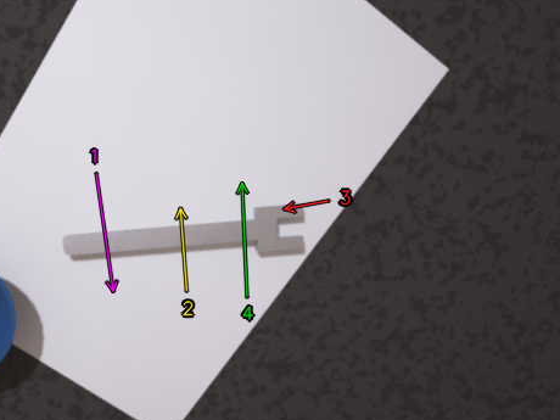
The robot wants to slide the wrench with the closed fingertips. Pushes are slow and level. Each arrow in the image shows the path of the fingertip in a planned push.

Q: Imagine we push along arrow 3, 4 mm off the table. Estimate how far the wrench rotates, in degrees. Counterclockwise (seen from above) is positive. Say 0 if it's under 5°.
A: 0
